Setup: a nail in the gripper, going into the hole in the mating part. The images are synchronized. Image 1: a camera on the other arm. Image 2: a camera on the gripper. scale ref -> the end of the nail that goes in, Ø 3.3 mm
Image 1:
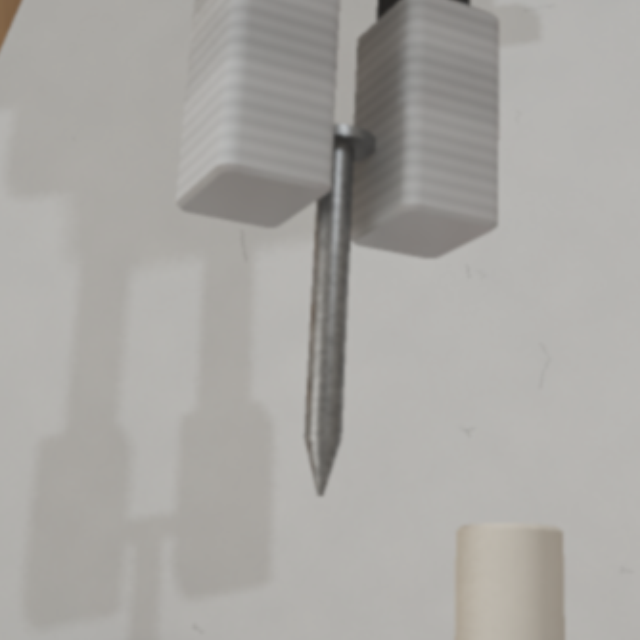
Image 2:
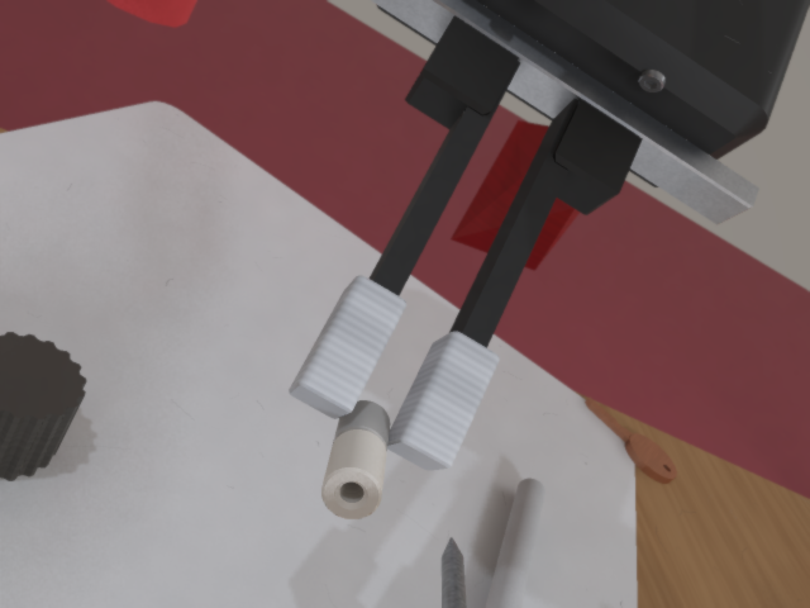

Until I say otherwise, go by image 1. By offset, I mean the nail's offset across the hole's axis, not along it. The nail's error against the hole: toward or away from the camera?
Toward
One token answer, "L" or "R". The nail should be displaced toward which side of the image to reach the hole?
R
